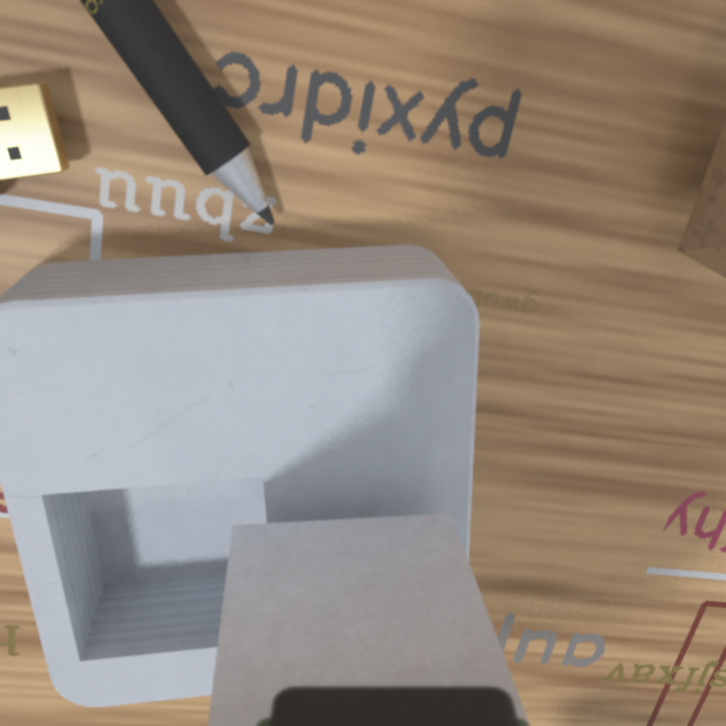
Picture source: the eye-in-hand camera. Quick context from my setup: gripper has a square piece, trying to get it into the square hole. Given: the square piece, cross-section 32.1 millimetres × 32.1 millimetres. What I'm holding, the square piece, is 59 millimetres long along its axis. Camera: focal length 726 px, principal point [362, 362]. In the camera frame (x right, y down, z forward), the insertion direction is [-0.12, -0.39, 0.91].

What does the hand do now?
Move the square piece 0.028 m left and 0.001 m towards the camera. Then slide it straight in.
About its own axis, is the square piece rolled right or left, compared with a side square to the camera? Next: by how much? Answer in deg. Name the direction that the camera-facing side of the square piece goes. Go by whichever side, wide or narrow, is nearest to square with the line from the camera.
4 degrees right
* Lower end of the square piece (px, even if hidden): [343, 602]
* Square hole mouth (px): [167, 573]
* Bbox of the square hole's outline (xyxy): [41, 477, 277, 661]
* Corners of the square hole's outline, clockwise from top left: [41, 494], [262, 477], [277, 641], [79, 661]
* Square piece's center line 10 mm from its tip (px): [348, 648]
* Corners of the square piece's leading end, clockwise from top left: [241, 527], [440, 516], [433, 669], [253, 682]
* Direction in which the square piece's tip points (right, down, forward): [-0.10, -0.36, 0.93]
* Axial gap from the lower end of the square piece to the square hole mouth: 0.007 m
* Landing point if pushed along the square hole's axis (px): [339, 575]
